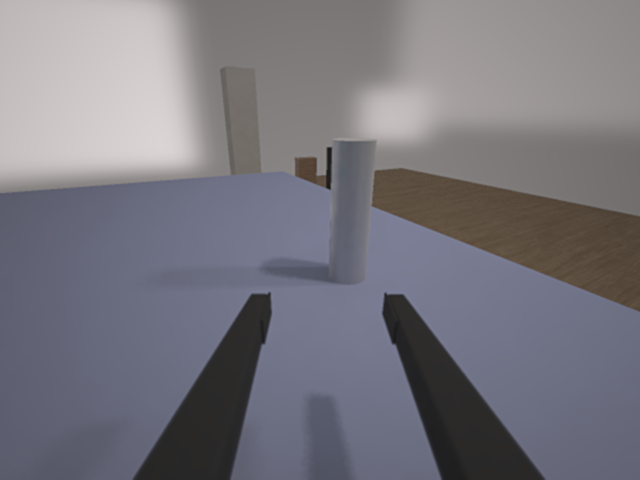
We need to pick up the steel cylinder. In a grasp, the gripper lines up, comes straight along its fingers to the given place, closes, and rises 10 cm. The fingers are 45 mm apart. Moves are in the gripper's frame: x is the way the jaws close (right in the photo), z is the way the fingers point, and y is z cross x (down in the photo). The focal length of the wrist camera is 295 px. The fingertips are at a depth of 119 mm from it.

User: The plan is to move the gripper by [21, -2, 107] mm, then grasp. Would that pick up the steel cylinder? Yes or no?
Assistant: No

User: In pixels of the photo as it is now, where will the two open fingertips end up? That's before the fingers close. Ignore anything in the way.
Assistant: [320, 216] and [381, 217]

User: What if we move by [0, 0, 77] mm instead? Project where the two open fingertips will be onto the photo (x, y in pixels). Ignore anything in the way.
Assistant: [288, 233] and [358, 234]

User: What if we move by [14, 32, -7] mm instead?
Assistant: [305, 376] and [412, 376]

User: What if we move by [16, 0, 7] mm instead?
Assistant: [311, 293] and [417, 294]

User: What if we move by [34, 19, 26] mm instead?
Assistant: [347, 305] and [435, 305]

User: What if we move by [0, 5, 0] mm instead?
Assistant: [271, 312] and [382, 313]

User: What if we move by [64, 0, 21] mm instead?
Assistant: [413, 277] and [508, 278]

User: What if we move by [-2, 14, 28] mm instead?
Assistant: [277, 294] and [365, 294]
